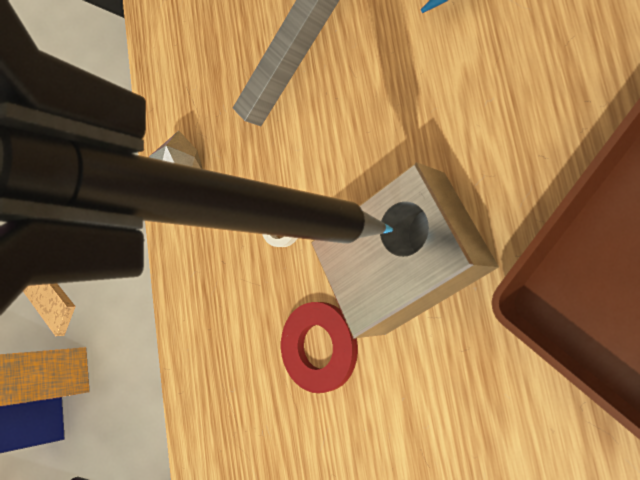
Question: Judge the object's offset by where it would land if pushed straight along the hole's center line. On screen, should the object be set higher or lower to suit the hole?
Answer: higher
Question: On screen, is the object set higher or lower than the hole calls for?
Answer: lower
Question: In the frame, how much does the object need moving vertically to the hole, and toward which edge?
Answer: 1 mm, toward the top edge
